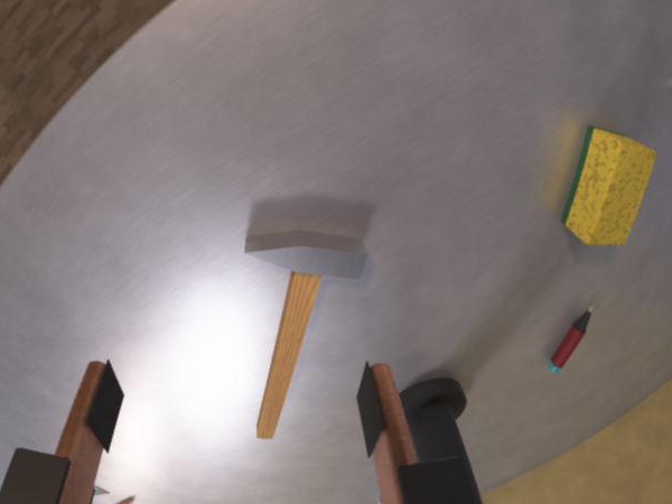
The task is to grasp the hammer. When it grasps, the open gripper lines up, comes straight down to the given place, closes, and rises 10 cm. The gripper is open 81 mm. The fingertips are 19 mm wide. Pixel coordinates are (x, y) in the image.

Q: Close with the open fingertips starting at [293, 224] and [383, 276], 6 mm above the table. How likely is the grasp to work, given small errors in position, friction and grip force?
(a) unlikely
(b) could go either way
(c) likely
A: a
